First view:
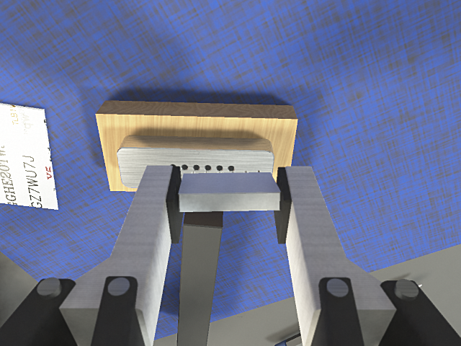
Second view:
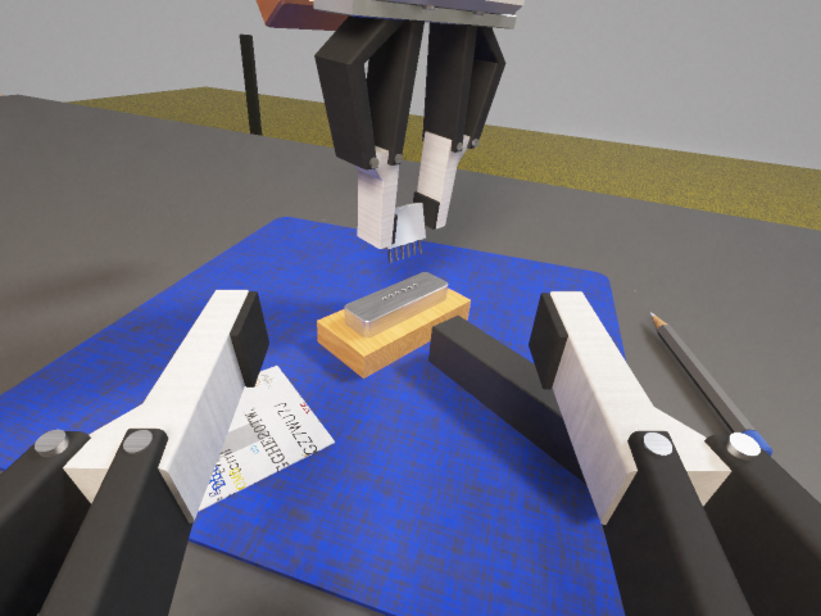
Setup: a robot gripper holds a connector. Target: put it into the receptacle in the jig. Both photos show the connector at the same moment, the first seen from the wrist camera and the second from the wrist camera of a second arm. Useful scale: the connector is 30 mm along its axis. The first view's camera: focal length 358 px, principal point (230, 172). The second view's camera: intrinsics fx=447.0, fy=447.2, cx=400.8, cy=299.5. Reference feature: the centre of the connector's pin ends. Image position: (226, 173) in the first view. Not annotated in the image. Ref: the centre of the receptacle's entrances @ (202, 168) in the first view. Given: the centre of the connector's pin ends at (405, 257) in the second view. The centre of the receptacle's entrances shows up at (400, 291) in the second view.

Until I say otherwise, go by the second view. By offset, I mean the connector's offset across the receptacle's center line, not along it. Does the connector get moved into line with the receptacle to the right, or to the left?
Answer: left

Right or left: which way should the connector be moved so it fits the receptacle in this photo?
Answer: left

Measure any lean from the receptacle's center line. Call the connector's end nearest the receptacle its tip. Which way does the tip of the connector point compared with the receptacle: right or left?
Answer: Right

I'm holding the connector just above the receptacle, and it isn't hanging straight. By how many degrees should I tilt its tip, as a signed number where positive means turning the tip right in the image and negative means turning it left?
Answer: -10°

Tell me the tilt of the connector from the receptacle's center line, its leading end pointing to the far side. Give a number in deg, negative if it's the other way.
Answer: -13

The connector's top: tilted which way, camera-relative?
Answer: Away from the camera.

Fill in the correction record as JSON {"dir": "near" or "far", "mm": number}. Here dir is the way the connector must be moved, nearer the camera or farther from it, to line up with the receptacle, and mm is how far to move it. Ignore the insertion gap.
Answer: {"dir": "near", "mm": 13.3}

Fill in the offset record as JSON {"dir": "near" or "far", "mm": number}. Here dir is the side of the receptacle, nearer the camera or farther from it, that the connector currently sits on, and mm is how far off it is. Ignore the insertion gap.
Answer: {"dir": "far", "mm": 13.3}

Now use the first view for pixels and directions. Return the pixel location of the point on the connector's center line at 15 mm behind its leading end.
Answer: (227, 186)

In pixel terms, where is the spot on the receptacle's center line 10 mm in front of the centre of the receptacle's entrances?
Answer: (200, 181)

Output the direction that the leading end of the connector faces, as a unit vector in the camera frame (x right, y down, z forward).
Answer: [-0.05, -0.30, 0.95]

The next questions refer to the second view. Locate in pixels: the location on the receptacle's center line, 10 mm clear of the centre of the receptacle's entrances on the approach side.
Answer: (402, 276)

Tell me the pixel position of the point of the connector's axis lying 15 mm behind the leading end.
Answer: (402, 232)

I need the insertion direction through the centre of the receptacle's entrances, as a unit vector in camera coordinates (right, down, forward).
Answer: [-0.06, 0.85, 0.52]

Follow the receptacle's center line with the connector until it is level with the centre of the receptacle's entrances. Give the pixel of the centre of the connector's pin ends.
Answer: (404, 281)

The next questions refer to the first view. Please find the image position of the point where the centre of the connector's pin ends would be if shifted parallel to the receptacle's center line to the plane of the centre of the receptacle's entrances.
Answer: (226, 152)
